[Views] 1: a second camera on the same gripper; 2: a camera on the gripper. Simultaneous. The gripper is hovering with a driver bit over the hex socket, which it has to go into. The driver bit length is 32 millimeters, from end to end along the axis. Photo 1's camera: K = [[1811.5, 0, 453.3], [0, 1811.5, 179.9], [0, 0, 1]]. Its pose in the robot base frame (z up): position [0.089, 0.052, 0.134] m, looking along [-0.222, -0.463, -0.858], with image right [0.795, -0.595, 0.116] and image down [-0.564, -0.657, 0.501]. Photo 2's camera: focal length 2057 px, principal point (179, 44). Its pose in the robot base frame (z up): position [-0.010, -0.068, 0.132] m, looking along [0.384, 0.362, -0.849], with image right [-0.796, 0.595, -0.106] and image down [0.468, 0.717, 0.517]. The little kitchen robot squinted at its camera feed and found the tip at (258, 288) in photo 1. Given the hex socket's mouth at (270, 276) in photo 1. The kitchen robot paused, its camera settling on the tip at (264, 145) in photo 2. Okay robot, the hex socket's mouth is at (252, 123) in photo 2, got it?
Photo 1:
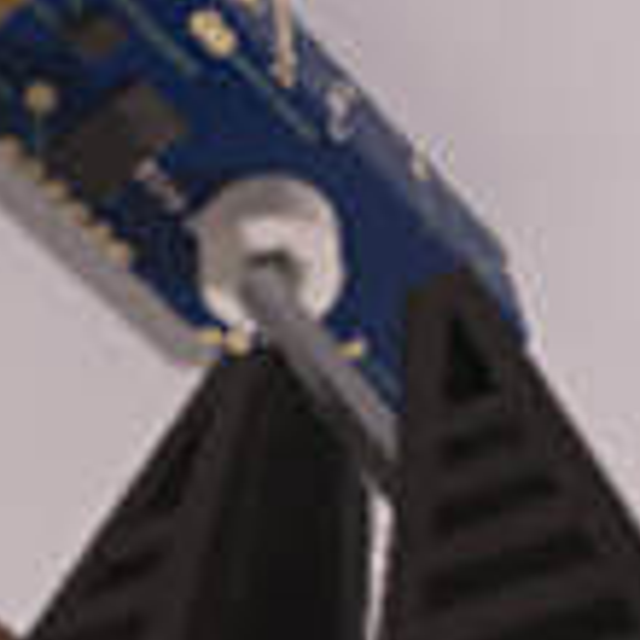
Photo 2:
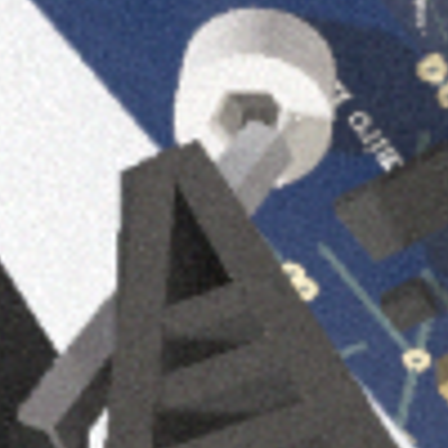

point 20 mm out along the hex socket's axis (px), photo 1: (279, 435)
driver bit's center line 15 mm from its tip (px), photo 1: (335, 388)
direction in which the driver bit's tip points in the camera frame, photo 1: [-0.45, -0.43, 0.79]
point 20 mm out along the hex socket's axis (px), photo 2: (227, 306)
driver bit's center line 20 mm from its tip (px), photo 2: (129, 321)
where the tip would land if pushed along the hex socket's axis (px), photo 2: (267, 128)
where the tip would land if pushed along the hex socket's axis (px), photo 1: (257, 273)

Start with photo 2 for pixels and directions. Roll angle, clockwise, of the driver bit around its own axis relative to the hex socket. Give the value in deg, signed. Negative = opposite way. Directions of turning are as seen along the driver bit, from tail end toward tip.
12

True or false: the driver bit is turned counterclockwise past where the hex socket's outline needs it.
False

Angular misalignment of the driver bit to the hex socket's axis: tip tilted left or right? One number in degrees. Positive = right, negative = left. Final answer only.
20

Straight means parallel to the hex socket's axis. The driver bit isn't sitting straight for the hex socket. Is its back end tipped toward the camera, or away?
Away

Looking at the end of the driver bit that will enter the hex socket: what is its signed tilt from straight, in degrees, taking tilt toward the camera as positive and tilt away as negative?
4°

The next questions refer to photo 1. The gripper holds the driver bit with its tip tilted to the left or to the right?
The tip is tilted to the left.

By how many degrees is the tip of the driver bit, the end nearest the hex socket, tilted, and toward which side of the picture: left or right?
20° to the left
